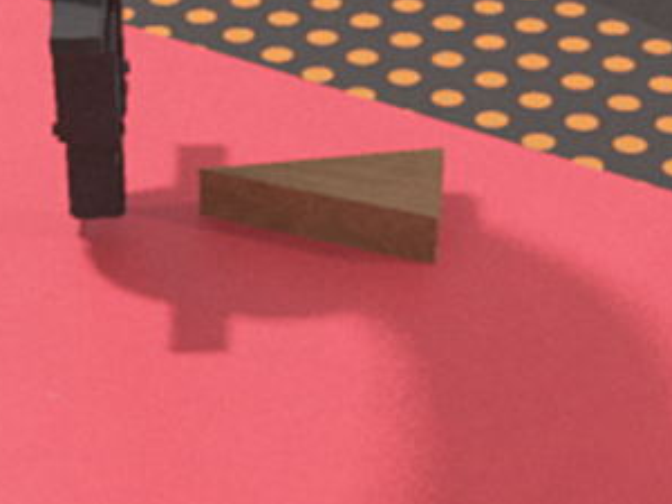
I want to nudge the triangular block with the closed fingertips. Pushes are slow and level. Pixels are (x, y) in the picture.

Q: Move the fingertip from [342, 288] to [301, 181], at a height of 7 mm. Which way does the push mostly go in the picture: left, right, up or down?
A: up

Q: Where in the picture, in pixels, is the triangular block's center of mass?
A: [359, 200]

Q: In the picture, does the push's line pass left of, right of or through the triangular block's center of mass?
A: Left of it

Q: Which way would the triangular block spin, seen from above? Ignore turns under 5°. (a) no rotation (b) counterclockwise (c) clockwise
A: c
